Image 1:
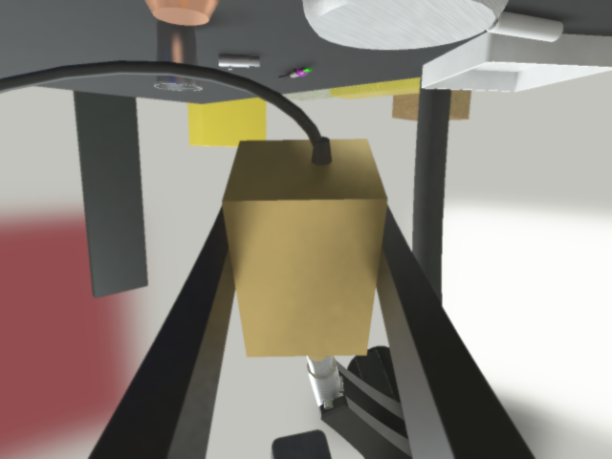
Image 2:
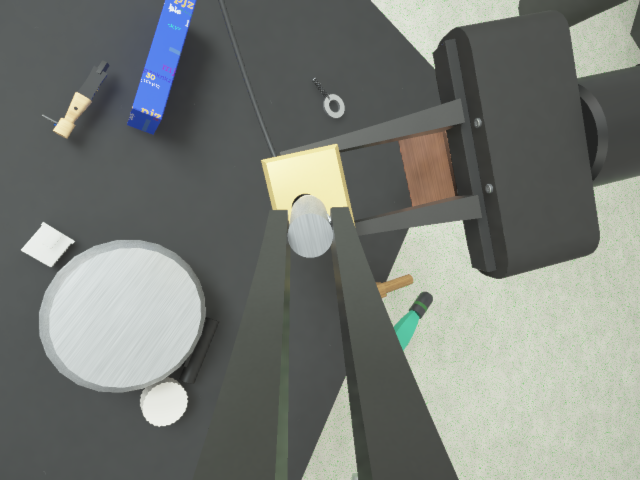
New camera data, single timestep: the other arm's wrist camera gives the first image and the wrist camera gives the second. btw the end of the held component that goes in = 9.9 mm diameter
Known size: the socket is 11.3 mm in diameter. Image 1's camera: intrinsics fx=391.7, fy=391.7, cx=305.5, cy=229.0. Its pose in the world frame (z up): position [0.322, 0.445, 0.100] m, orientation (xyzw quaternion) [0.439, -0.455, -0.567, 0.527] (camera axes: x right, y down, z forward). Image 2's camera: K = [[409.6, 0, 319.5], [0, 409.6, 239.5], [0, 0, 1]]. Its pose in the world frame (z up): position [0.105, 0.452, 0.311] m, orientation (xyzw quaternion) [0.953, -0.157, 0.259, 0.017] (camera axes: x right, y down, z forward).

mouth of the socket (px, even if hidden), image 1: (319, 312)
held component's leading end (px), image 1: (318, 350)
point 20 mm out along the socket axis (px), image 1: (318, 347)
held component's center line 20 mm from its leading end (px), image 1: (324, 374)
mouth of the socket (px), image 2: (305, 207)
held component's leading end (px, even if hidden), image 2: (308, 207)
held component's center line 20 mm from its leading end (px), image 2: (309, 218)
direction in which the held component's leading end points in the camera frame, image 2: [-0.04, -0.25, 0.97]
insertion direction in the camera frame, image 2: [-0.11, -0.09, 0.99]
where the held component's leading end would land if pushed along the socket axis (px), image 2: (304, 207)
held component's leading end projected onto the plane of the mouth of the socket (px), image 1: (318, 311)
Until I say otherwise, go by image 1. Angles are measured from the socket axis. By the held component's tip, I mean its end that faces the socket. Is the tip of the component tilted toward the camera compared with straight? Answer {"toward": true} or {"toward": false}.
{"toward": true}
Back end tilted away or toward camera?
away
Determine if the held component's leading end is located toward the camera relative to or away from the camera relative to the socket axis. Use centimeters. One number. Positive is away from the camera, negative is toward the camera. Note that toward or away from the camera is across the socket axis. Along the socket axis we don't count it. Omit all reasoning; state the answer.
0.04
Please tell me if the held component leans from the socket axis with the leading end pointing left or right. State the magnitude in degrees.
8.2° left
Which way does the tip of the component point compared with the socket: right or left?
Left
